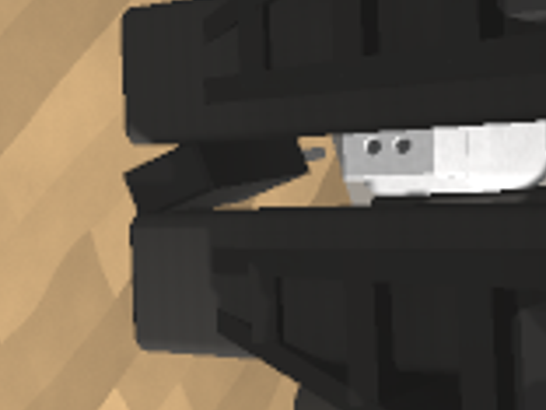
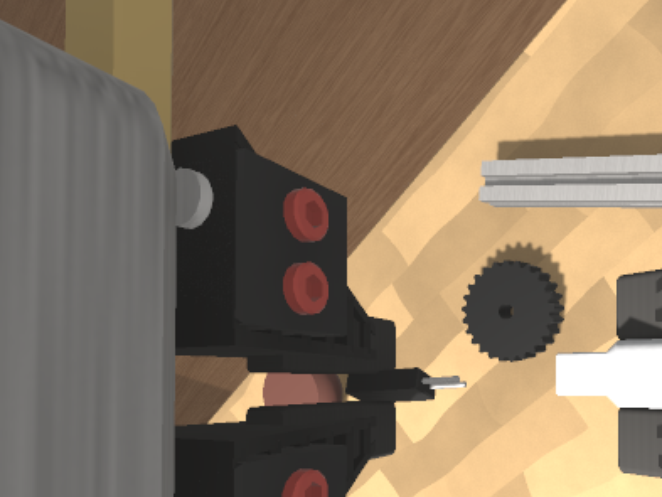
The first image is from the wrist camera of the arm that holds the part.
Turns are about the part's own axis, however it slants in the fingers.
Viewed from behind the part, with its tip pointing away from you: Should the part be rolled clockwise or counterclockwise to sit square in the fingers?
Clockwise
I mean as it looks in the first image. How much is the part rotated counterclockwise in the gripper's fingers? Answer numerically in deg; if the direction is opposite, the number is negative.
19
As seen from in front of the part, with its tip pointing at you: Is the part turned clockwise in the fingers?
Yes
